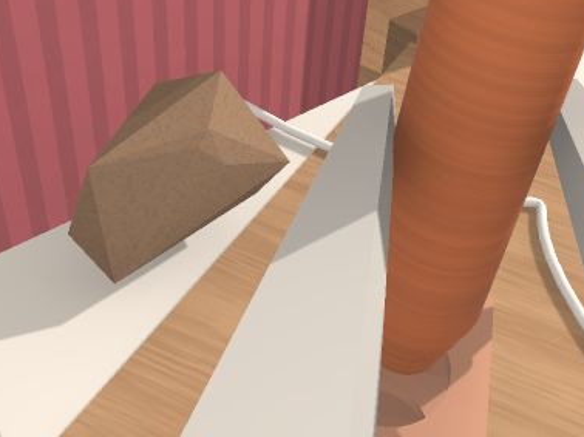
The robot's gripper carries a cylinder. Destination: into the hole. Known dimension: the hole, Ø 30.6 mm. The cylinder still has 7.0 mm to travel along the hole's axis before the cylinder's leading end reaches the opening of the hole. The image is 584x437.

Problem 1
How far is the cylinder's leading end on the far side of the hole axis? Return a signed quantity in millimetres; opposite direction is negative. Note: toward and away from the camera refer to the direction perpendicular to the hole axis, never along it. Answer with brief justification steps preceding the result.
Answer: Lower end at [403, 339], hole at [390, 364]
Gap along the axis ≈ 7.0 mm
Pushed straight in, it lands at [399, 357]
Its miss has a component of 8.6 px away from the camera
Scale that way ≈ 3.7 px/mm
Offset = 8.6 / 3.7 = 2.3 mm
So: 2.3
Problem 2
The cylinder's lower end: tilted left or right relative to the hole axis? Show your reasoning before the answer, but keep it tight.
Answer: Lower end at [403, 339]
50 mm back along its center line: [455, 179]
If it were straight, that would be at [438, 184]
The difference has a component of 15.8 px right
At about 4.82 px/mm, that's 15.8 / 4.82 = 3.3 mm
Its top leans asin(3.3 / 50) = 4° that way, so its lower end points left
So: left
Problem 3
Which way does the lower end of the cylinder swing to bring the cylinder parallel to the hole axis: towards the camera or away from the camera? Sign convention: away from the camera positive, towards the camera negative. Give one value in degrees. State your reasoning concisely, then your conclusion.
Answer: If it were straight, the cylinder would be seen about 36° from end-on
It's seen about 40° from end-on
Its top leans 40 - 36 = 4° away from the camera, so its lower end points towards the camera
So: 4
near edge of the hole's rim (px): [376, 425]
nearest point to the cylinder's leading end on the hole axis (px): [393, 346]
